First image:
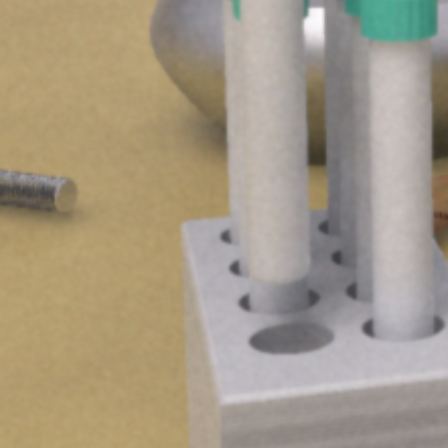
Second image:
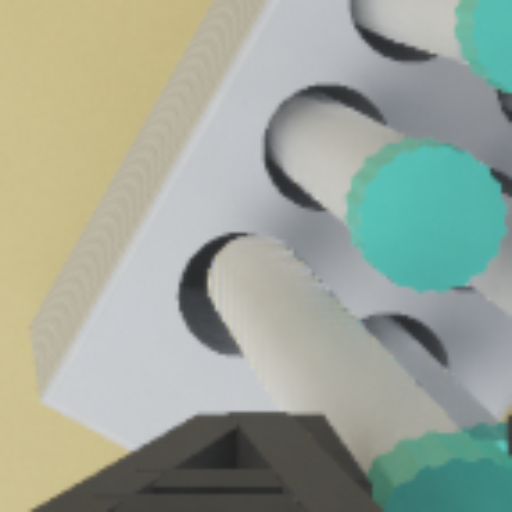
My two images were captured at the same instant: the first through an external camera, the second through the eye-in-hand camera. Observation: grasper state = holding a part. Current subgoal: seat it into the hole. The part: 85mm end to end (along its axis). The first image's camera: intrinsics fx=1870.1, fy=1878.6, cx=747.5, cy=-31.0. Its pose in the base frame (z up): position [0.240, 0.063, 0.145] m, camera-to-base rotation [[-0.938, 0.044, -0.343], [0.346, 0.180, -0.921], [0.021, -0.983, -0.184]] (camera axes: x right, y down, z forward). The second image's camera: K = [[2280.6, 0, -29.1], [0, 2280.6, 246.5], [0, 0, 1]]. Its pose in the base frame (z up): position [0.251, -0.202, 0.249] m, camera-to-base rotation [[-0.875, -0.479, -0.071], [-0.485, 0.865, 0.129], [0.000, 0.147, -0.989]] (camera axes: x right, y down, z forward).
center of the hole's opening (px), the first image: (292, 338)
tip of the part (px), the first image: (279, 274)
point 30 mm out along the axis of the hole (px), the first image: (286, 124)
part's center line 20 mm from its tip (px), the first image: (275, 131)
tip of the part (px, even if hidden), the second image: (254, 279)
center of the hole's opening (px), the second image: (241, 294)
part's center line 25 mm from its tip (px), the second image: (295, 333)
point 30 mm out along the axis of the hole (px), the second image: (286, 360)
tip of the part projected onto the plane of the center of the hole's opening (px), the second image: (243, 264)
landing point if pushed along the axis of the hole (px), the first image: (280, 332)

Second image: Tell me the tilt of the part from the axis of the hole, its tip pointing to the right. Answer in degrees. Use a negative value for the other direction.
0

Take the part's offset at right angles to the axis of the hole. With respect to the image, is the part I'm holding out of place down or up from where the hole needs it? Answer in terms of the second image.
up

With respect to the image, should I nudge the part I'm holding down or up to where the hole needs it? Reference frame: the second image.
down
